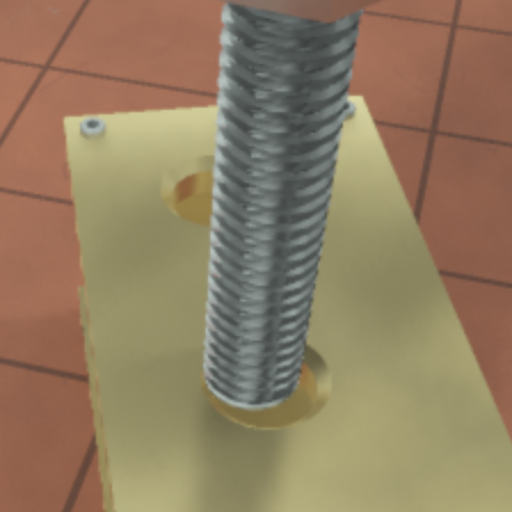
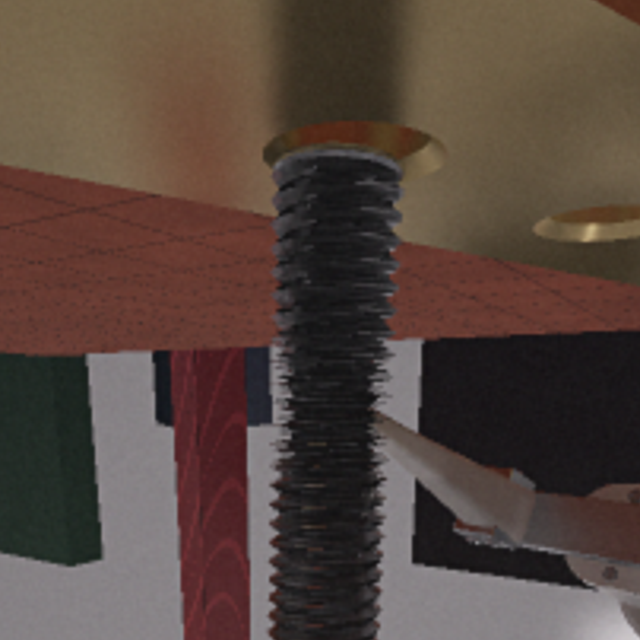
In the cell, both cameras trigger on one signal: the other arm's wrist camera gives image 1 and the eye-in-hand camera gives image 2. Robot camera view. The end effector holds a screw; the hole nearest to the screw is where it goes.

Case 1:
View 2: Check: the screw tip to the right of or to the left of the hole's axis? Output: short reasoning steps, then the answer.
Tip at (338, 166), hole at (354, 158)
Gap along the axis ≈ 0.3 mm
Pushed straight in, it lands at (338, 163)
Its miss has a component of 15.7 px to the left
Scale that way ≈ 8.56 px/mm
Offset = 15.7 / 8.56 = 1.8 mm
So: left
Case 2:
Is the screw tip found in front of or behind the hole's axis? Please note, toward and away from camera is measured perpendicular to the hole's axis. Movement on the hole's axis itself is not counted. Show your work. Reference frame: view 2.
View 2: tip at (338, 166), hole at (354, 158)
View 1: tip at (251, 376), hole at (266, 378)
Let g be the gap along the axis, d the offset away from view 2's camera, and s the offset to the right in view 2
s ≈ -1.8 mm
In view 2 it looks 0.7 mm out along the axis: 0.96 g + 0.29 d = 0.7
In view 1 it looks 0.1 mm out along the axis: 0.68 g - 0.59 d - 0.44 s = 0.1
Solving: g = 0.3 mm, d = 1.5 mm
So: behind
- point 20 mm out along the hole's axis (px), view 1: (279, 284)
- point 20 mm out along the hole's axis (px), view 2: (350, 344)
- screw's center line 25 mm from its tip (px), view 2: (331, 389)
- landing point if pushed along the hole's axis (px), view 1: (251, 377)
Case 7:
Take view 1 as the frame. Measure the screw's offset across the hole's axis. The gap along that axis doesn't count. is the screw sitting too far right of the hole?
no
